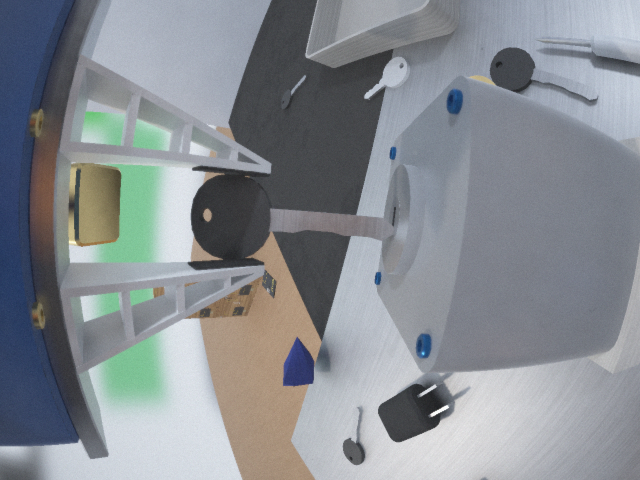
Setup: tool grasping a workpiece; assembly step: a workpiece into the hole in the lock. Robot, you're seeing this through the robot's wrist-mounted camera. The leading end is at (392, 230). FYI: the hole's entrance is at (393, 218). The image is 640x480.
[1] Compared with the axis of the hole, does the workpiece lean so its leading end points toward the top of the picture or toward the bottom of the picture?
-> Up

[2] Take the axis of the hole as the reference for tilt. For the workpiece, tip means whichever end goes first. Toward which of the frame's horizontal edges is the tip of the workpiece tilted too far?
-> Toward the top edge

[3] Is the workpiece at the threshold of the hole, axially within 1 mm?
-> Yes

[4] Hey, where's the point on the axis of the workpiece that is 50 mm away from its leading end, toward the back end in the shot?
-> (211, 215)

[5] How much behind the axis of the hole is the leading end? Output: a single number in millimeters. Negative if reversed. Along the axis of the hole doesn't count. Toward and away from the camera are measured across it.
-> -1.3

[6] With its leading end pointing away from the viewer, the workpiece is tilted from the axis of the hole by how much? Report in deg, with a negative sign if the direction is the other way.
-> -1

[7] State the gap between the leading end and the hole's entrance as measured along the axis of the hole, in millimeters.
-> 0.2 mm

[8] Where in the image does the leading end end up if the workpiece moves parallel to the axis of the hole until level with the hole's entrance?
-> (393, 230)

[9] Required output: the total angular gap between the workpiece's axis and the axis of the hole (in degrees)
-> 2°
